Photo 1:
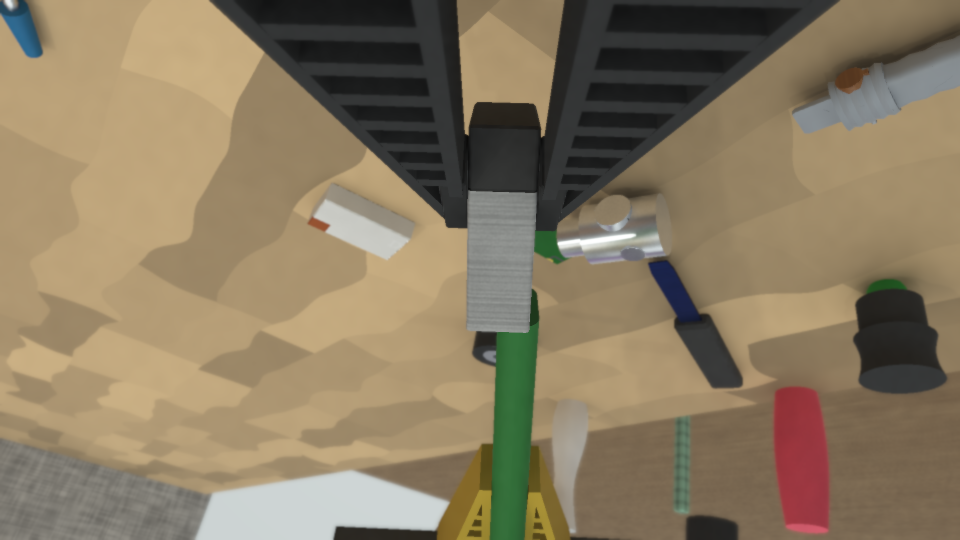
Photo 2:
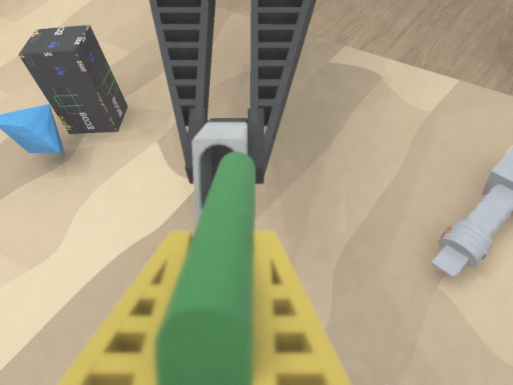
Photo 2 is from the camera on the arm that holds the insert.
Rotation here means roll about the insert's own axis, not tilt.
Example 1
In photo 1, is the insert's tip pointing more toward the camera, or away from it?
Toward
